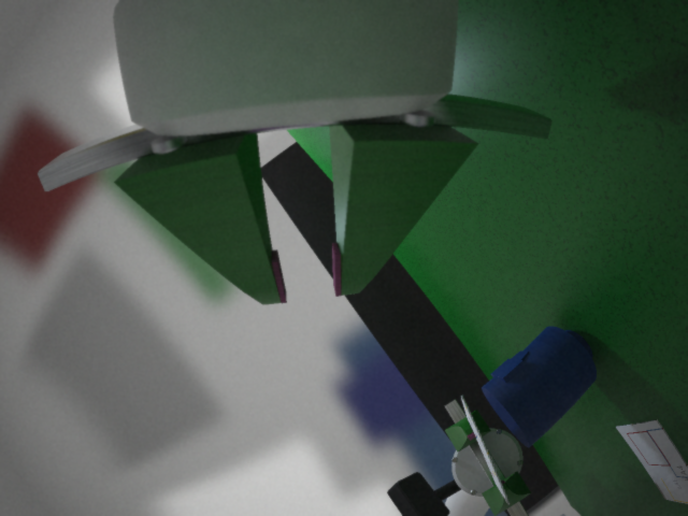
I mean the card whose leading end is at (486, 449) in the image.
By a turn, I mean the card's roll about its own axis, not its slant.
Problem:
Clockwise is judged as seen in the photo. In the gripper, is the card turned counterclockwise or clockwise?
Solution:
clockwise
